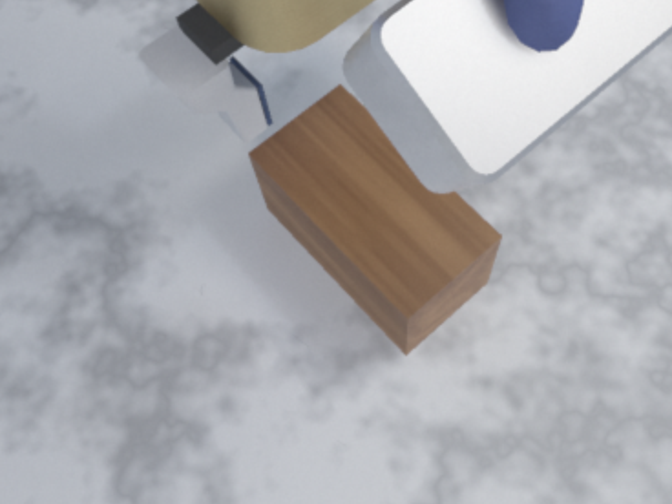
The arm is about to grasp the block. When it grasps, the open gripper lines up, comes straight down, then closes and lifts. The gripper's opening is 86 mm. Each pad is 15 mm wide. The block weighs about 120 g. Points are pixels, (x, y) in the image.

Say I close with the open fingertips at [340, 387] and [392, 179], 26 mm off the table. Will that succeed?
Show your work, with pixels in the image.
Way in: a finger hits the block at [374, 148].
Answer: No.
